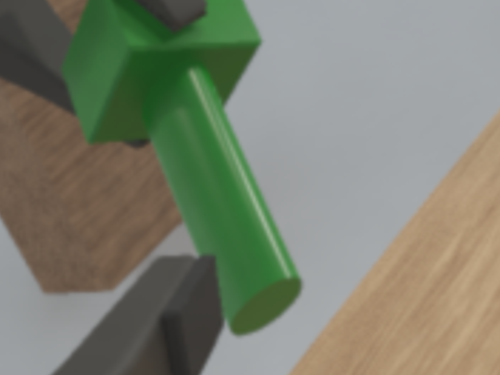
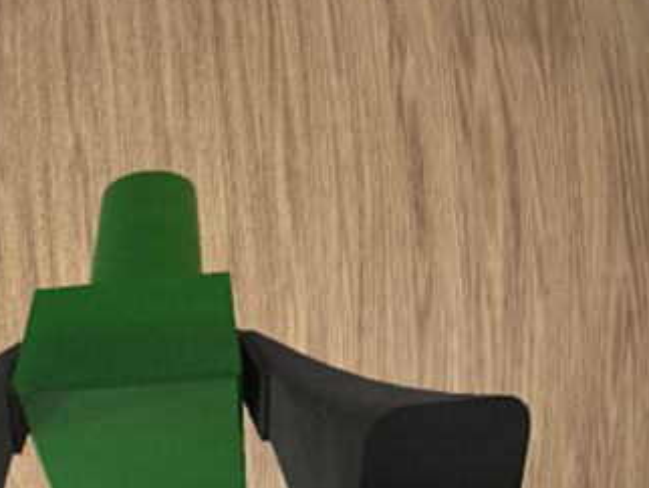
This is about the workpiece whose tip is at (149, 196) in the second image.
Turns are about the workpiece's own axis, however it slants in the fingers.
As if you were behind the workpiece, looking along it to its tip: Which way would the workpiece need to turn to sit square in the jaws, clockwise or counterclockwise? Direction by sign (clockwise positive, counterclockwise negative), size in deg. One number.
5.6

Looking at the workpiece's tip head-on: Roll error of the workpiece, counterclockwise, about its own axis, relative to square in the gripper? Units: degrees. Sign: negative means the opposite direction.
-5.6

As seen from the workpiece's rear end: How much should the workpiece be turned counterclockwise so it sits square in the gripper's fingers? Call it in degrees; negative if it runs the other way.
-5.6

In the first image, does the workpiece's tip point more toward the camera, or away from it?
toward
